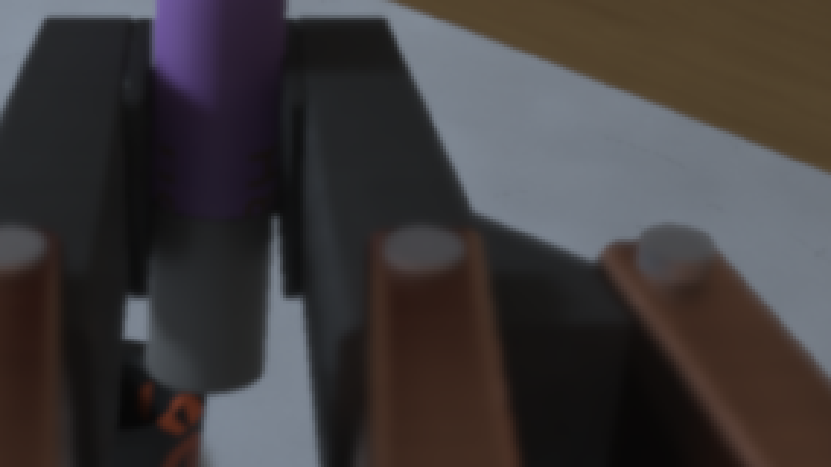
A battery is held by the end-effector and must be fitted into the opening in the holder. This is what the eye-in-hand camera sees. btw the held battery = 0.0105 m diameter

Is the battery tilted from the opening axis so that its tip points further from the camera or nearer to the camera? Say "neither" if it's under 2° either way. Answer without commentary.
Nearer
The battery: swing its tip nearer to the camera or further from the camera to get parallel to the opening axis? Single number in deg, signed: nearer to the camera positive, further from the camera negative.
-5.1
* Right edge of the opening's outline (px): (173, 394)
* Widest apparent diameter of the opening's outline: 124 px
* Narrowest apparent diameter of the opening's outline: 70 px
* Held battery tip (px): (205, 368)
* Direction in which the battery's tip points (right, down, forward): [-0.04, 0.95, 0.32]
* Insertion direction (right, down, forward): [-0.09, 0.91, 0.40]
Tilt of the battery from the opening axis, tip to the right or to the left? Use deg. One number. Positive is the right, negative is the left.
+3.2
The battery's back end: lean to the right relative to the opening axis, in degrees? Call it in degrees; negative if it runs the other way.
-3.2
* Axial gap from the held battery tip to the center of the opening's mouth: 1.9 mm
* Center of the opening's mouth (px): (111, 388)
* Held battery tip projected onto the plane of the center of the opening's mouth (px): (203, 385)
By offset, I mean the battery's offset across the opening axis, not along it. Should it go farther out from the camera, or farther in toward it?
Farther in toward the camera, 1.8 mm.
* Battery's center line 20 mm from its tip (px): (214, 155)
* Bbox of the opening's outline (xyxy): [49, 354, 173, 425]
